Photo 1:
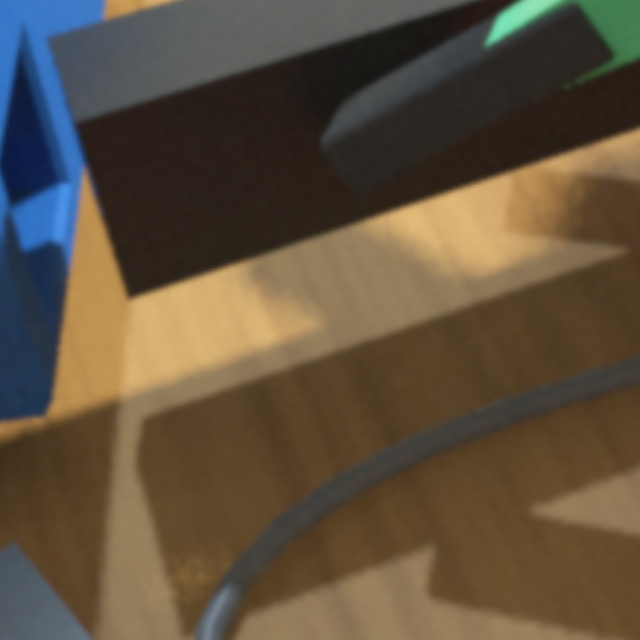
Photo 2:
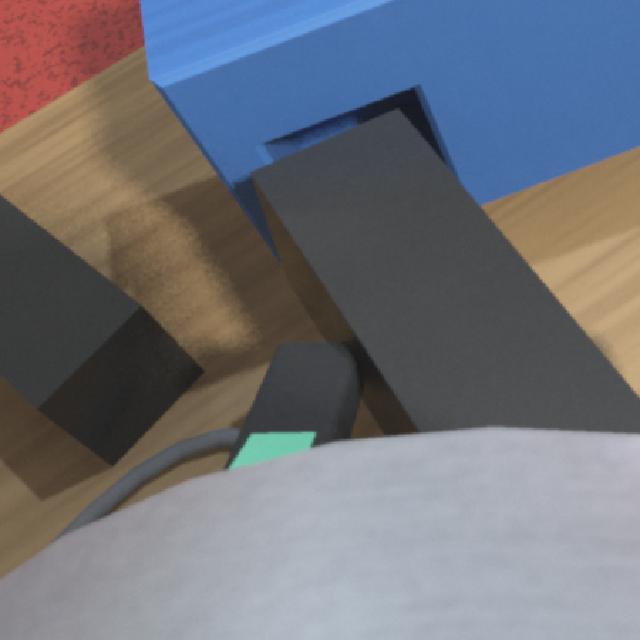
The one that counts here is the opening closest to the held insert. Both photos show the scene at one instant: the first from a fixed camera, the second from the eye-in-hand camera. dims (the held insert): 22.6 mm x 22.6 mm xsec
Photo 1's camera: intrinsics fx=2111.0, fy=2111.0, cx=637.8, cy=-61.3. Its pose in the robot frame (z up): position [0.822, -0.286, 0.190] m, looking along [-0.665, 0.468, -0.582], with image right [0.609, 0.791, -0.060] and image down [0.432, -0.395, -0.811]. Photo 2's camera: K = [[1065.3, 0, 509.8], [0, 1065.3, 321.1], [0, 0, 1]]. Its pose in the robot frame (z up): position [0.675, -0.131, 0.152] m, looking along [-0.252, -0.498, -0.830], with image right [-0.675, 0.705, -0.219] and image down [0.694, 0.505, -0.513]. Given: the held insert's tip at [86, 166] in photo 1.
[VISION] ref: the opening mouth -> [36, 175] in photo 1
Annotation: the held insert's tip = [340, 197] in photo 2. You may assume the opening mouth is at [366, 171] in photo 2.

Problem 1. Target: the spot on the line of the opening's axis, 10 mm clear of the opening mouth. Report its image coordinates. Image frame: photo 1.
[125, 164]
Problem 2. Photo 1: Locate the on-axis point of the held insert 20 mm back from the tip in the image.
[260, 111]
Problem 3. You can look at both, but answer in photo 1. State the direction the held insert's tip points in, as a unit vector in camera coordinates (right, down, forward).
[-0.92, 0.28, -0.28]
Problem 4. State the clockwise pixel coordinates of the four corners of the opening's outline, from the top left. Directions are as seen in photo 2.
[263, 148], [415, 91], [458, 192], [322, 242]
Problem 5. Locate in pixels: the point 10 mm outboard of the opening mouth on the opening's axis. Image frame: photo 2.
[379, 219]
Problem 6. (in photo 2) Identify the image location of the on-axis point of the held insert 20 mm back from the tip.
[403, 284]
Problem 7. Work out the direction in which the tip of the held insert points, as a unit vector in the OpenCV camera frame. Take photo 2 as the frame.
[-0.51, -0.66, 0.55]
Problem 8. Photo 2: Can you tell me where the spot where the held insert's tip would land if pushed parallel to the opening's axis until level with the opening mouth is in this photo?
[332, 165]
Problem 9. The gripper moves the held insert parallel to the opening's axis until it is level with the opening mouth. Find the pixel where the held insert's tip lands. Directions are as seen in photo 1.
[25, 174]
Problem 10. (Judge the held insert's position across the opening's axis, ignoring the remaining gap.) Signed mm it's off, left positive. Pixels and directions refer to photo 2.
4.6 mm
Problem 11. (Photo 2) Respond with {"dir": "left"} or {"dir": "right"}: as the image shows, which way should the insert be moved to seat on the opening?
{"dir": "right"}
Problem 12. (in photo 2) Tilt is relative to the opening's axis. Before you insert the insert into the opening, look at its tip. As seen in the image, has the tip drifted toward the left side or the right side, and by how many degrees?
The left side, 16 degrees
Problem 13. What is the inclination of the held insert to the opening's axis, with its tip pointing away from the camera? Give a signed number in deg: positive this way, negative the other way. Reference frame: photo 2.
3
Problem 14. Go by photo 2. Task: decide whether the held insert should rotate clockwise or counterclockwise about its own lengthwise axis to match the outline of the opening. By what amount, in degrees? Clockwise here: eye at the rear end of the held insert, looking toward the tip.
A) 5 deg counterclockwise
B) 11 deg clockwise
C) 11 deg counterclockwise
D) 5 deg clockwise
C
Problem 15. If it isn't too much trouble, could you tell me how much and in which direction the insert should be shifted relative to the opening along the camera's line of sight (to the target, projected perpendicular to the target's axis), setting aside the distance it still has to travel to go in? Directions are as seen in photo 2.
3.1 mm away from the camera
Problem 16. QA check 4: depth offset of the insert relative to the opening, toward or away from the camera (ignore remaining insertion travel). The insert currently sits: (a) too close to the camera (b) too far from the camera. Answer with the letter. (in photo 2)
a
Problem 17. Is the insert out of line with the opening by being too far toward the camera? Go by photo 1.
Yes
